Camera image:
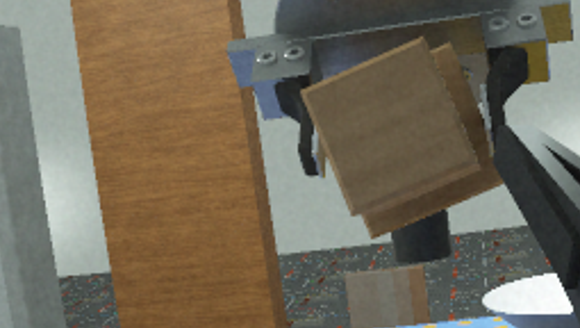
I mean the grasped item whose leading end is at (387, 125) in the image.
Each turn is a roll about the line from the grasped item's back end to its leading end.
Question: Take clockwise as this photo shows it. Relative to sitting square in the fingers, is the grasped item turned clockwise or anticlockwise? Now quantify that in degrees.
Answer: anticlockwise, 16°
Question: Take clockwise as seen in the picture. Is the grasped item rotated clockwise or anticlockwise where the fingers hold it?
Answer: anticlockwise
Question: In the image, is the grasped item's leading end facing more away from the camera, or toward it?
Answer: toward
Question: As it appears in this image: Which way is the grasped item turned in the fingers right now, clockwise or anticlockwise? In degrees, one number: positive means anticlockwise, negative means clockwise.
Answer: 16
